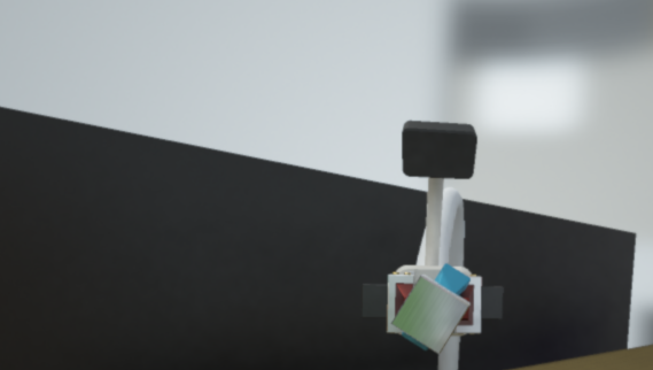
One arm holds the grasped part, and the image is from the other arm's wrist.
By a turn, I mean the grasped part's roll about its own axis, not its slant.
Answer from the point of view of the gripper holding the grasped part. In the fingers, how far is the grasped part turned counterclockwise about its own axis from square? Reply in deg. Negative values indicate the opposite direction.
30.4
